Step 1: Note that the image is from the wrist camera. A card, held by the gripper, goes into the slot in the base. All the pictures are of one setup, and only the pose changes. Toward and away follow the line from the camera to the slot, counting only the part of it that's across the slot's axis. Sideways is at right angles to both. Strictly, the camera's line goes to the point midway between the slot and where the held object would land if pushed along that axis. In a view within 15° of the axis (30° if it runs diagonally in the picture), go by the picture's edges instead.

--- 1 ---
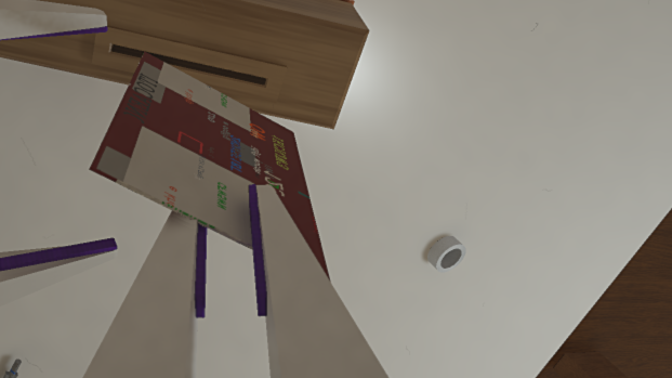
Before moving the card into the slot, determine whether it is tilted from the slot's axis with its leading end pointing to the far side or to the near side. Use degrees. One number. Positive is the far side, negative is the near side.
5
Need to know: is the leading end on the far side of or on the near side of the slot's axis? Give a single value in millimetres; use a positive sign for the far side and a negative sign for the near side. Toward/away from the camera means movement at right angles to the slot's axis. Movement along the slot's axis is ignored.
-1
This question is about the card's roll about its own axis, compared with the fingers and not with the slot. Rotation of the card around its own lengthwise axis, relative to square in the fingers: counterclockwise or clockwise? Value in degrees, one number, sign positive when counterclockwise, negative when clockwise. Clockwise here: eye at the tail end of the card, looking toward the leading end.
-31
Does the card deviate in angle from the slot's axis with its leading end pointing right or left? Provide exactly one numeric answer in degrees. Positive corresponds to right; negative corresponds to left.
1
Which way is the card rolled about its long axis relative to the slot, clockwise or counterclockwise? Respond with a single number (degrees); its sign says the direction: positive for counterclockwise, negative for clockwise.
-16
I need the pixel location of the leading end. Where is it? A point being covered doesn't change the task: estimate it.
(220, 93)
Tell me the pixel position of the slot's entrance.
(189, 65)

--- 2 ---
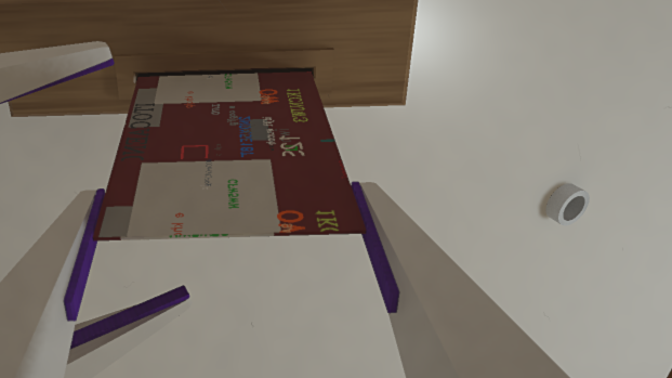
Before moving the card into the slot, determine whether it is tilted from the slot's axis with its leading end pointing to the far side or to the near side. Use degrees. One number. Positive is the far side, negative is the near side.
0
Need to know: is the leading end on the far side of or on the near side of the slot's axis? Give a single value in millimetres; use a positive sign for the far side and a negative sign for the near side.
0
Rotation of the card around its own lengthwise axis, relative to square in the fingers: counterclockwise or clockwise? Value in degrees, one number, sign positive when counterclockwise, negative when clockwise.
0
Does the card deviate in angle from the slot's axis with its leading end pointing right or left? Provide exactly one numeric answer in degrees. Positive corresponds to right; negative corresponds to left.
0
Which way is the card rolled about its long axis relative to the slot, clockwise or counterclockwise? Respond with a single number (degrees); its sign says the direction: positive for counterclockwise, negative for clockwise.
0
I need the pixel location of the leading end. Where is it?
(224, 75)
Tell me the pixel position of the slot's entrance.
(224, 75)

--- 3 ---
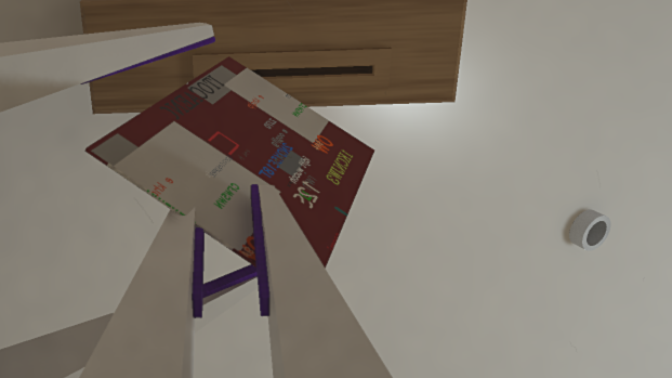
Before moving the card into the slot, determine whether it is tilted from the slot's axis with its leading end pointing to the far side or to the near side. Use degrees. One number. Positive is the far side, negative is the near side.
9
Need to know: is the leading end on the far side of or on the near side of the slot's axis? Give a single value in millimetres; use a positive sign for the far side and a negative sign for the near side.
3
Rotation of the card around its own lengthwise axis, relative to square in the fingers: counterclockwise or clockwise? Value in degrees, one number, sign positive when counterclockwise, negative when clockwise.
-30
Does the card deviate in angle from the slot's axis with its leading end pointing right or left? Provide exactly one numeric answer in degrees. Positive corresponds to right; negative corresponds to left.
19
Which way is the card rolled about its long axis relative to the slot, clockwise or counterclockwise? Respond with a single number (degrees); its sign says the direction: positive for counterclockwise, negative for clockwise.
-30
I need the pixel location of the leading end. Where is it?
(300, 103)
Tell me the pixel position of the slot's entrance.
(291, 72)

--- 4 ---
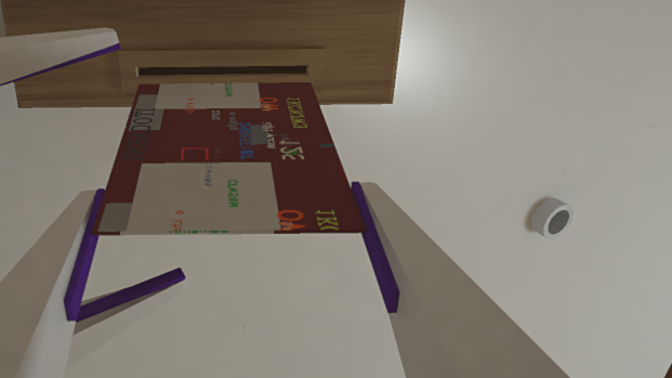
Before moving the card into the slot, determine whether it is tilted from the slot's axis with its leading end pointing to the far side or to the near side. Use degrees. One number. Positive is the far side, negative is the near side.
0
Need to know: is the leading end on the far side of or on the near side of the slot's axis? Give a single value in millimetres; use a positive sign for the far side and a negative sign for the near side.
0
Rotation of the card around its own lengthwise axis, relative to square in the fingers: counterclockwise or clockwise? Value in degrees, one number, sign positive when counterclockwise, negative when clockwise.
-1
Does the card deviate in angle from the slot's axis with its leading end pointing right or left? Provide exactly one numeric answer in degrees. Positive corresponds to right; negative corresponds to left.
0
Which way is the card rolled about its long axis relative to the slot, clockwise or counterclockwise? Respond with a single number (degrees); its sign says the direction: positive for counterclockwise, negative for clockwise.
0
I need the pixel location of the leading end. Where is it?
(224, 84)
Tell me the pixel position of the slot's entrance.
(222, 71)

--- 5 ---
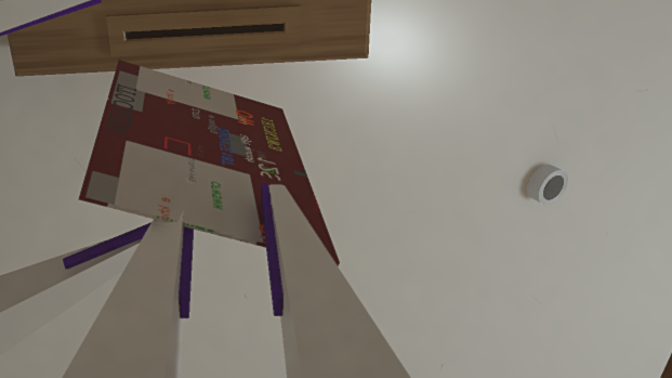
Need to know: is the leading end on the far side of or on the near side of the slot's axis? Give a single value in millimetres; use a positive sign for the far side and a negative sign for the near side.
9
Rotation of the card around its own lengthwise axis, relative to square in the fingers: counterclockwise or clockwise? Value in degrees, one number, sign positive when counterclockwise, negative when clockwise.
-20
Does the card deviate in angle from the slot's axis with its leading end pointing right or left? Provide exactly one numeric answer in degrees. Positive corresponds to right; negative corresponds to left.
-3
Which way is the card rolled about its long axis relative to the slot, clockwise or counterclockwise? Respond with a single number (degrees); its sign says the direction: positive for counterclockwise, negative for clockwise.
-22
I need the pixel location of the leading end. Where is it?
(202, 85)
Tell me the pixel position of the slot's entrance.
(204, 32)

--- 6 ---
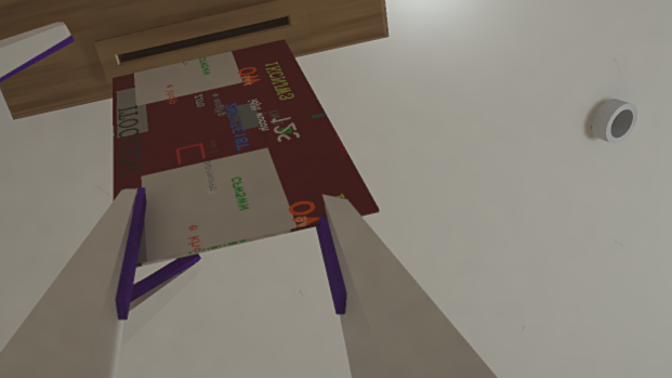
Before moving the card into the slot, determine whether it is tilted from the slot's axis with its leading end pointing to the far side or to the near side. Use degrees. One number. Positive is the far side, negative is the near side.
-4
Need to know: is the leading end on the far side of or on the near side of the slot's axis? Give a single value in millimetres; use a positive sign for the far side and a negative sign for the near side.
3
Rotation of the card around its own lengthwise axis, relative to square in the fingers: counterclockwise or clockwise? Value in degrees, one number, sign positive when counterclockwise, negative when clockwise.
8
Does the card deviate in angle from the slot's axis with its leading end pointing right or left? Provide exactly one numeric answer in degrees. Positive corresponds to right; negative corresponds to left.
-8
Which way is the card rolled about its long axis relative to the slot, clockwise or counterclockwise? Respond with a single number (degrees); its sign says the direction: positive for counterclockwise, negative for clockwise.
-3
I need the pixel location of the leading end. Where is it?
(198, 59)
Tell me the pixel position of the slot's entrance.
(202, 40)

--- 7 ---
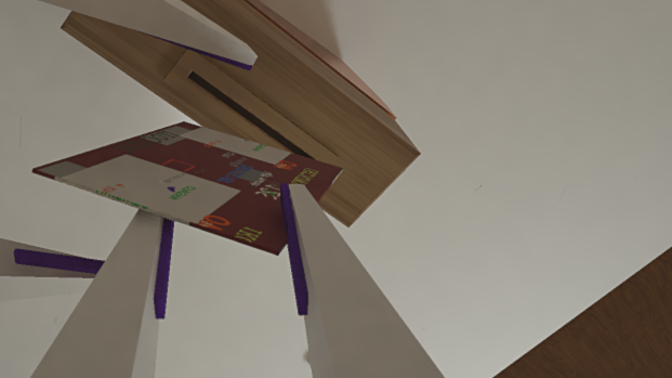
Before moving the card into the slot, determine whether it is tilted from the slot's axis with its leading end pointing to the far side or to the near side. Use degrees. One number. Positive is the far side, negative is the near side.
20
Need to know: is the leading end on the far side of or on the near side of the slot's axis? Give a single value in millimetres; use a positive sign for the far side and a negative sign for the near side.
0
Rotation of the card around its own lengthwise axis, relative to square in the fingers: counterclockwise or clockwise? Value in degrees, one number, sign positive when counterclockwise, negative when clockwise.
-15
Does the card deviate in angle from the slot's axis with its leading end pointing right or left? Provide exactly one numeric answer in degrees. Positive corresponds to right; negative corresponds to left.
17
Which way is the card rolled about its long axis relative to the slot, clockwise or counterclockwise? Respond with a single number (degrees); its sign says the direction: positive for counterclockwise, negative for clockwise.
26
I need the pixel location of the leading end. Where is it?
(260, 145)
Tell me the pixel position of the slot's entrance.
(254, 120)

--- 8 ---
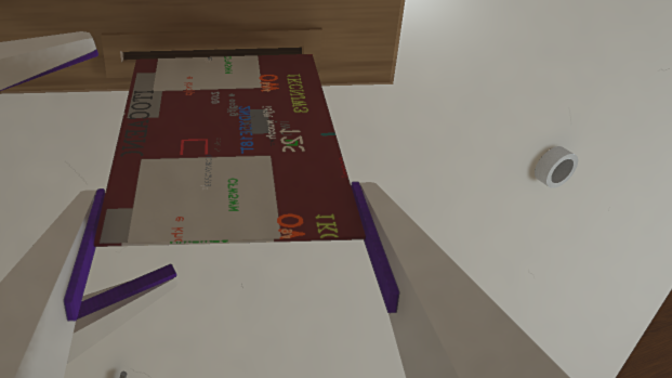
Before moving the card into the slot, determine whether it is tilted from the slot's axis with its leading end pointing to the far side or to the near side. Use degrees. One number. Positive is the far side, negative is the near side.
0
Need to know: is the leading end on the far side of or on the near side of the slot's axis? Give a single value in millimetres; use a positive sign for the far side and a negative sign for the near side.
0
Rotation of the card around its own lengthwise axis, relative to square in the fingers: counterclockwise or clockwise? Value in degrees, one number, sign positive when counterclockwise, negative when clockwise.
0
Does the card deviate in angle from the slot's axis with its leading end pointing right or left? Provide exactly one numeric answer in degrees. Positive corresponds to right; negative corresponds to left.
0
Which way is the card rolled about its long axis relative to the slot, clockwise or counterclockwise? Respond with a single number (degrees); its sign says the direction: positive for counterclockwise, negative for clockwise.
0
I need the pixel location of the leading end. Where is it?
(224, 57)
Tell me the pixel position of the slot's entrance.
(212, 54)
